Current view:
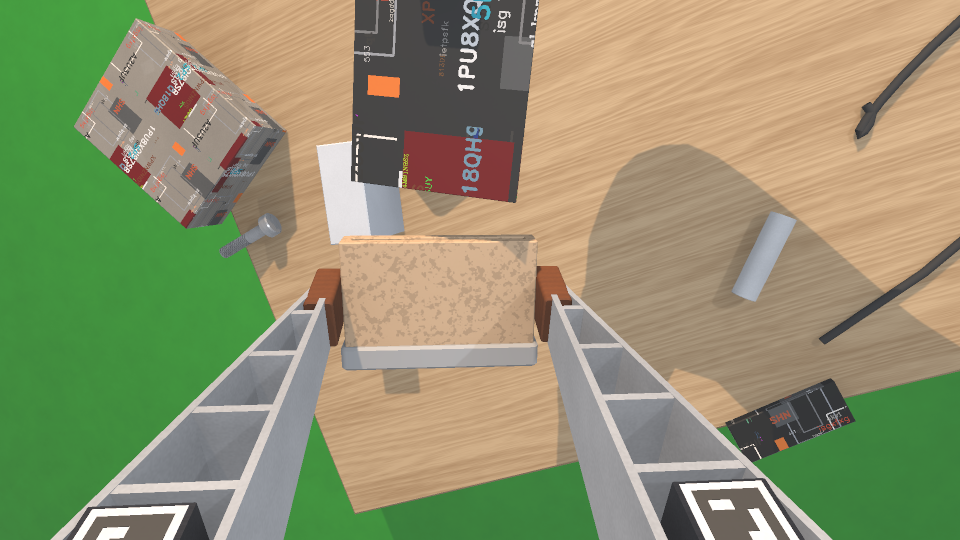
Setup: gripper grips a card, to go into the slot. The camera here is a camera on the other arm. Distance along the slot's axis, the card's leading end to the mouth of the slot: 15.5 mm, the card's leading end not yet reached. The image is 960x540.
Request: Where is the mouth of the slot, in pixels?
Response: (439, 238)
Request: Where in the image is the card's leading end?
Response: (430, 191)
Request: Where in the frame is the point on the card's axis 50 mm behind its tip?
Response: (442, 16)
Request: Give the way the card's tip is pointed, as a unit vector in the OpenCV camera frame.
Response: [-0.09, 0.95, 0.29]
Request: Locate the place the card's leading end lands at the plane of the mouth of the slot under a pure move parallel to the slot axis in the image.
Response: (431, 240)
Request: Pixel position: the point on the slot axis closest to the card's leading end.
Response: (438, 190)
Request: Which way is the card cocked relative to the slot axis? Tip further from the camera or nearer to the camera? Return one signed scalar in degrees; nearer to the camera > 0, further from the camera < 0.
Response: 0
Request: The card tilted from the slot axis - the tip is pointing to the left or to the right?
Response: left
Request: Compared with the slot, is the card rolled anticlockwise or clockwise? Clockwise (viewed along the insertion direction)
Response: clockwise
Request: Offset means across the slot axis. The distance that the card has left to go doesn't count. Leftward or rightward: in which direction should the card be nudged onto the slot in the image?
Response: Rightward
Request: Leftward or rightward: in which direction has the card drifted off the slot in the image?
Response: Leftward
